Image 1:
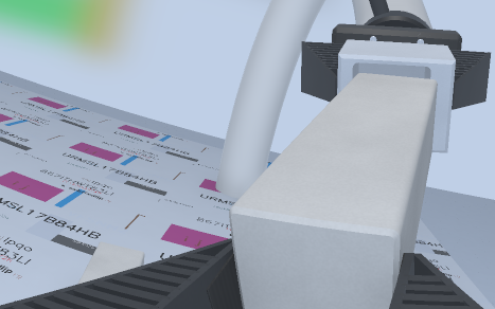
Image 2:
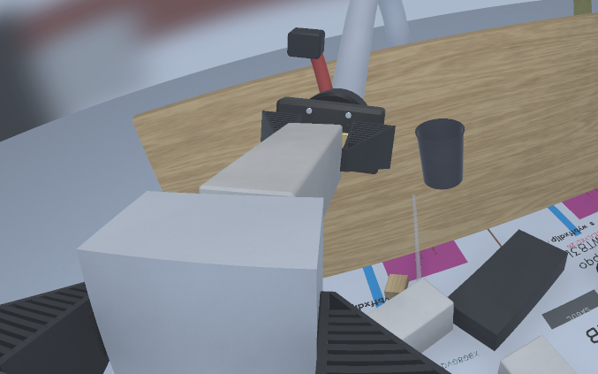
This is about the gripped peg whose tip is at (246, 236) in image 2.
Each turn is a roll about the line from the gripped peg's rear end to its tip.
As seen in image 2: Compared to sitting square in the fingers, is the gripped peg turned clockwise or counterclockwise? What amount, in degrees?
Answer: 4° counterclockwise
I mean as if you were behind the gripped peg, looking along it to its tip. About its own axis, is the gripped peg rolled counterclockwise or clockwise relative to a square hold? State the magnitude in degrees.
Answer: 4° clockwise
